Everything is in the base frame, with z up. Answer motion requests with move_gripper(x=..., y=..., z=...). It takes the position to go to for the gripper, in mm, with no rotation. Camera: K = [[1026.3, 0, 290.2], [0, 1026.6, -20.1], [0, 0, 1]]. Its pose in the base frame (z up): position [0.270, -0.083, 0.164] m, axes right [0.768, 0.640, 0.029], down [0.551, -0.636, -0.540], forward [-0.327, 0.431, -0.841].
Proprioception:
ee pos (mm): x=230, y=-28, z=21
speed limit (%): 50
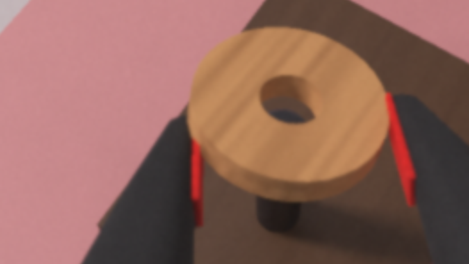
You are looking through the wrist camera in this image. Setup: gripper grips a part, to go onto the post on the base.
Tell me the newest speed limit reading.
50%

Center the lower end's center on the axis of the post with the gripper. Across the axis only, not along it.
move_gripper(x=225, y=-23, z=21)
